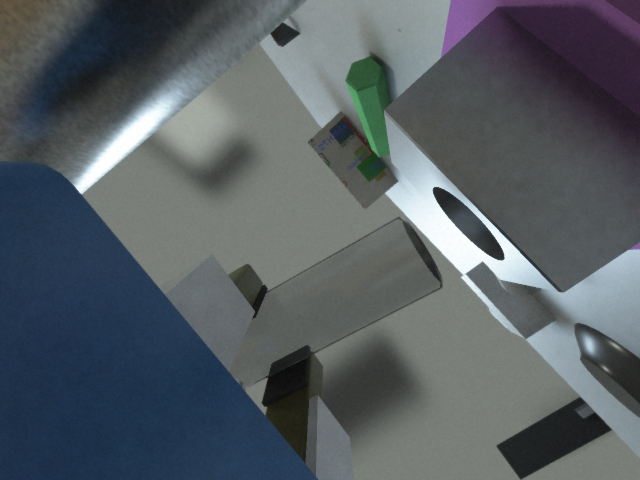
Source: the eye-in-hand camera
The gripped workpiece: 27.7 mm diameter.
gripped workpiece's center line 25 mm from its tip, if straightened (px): [363, 294]
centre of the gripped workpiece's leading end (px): [421, 250]
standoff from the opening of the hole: 15.5 mm
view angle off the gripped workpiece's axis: 83°
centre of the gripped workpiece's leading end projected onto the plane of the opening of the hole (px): [460, 220]
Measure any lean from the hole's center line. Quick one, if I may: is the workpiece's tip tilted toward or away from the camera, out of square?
Away
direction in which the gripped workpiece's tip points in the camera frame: [0.85, -0.50, -0.15]
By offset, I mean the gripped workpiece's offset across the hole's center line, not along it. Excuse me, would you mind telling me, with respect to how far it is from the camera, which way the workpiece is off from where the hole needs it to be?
Too far from the camera
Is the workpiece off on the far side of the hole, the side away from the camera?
Yes
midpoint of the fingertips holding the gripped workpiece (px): [269, 327]
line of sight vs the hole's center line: 78°
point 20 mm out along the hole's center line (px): [414, 262]
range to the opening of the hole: 10.1 cm
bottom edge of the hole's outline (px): [501, 260]
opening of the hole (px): [465, 223]
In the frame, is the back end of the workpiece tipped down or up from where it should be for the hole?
up
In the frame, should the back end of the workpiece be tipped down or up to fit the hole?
down
